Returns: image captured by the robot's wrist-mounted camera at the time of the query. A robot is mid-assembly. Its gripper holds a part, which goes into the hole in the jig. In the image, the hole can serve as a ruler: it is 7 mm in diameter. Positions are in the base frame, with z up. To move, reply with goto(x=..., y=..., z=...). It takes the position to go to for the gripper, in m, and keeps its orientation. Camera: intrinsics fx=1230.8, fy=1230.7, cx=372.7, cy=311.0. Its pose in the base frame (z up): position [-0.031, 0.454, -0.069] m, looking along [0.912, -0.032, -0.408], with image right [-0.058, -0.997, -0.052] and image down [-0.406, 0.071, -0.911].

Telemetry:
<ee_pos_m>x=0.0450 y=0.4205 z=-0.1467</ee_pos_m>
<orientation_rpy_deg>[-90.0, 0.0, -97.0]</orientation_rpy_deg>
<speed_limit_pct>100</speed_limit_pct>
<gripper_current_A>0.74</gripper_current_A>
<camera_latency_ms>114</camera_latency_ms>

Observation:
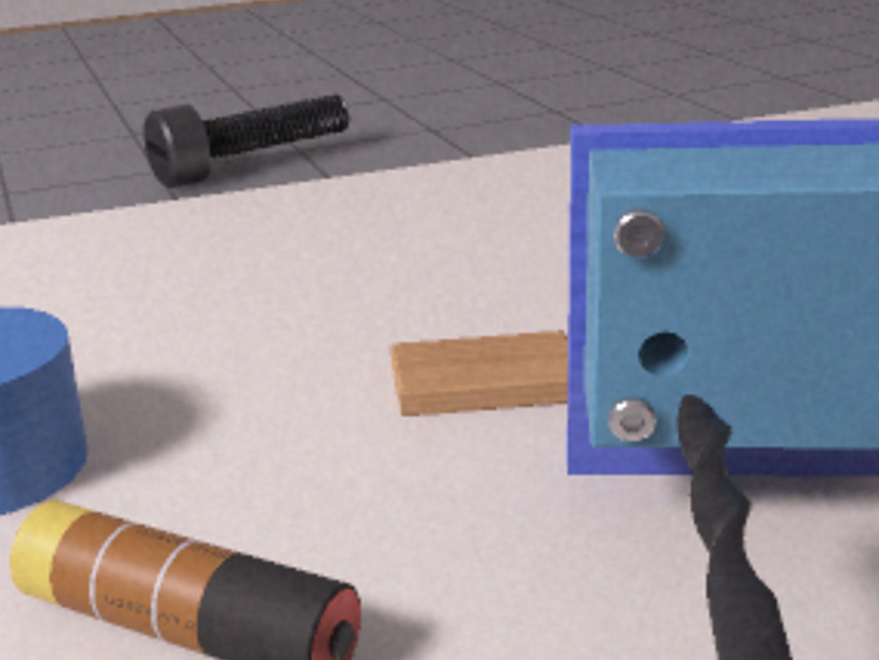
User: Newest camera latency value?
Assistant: 114 ms

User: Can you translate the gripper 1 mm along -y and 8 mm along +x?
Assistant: goto(x=0.0530, y=0.4195, z=-0.1467)
